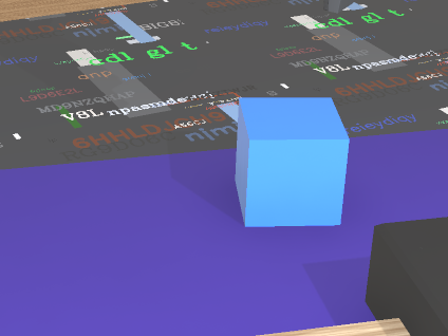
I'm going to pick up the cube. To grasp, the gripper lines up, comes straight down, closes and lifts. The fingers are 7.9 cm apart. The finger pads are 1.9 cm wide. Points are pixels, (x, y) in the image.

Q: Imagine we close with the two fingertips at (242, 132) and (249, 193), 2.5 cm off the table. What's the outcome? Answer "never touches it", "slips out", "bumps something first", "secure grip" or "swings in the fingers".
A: secure grip
